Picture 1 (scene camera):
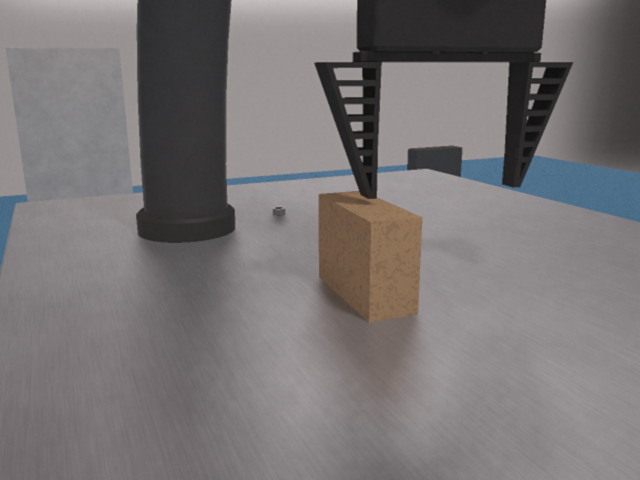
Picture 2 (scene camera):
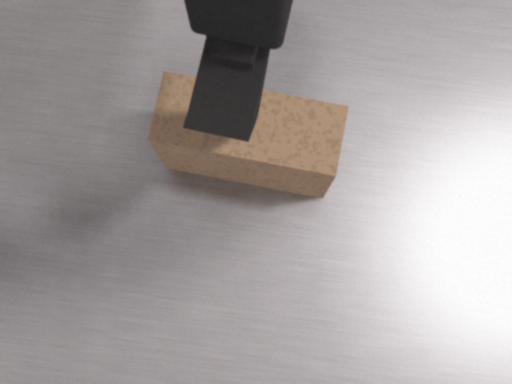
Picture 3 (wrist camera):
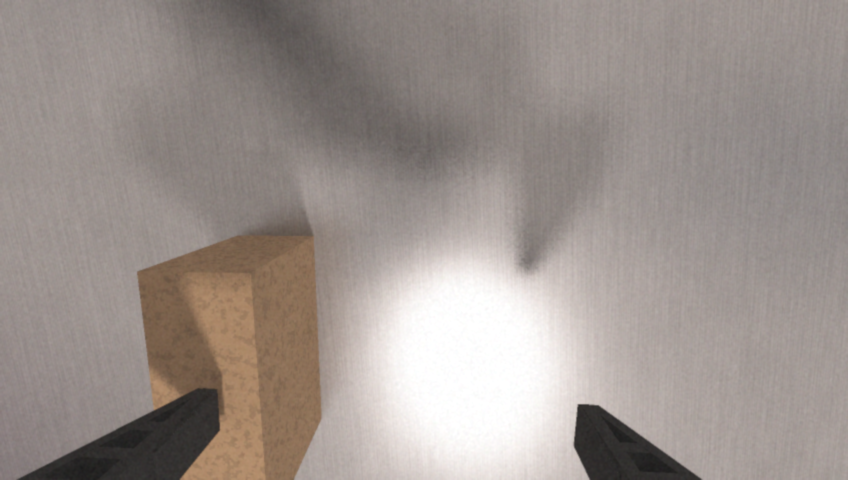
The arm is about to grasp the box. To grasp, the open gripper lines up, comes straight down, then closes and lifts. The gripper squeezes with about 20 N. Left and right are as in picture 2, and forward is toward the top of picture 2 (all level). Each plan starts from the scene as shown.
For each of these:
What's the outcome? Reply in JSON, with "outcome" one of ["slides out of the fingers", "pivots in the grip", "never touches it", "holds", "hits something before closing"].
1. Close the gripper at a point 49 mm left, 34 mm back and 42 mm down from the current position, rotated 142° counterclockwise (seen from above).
{"outcome": "slides out of the fingers"}
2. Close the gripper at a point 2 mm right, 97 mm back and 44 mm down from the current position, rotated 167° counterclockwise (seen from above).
{"outcome": "hits something before closing"}
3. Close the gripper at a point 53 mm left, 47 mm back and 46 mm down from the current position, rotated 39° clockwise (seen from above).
{"outcome": "slides out of the fingers"}
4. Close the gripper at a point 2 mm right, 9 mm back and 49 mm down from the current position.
{"outcome": "hits something before closing"}
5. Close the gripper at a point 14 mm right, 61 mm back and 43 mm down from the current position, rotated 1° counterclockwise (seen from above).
{"outcome": "holds"}
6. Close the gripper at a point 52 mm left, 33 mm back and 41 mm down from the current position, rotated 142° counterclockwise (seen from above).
{"outcome": "slides out of the fingers"}
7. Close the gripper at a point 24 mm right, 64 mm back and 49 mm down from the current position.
{"outcome": "holds"}
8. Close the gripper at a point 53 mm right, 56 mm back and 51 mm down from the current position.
{"outcome": "never touches it"}
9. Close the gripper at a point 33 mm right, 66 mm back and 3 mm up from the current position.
{"outcome": "never touches it"}
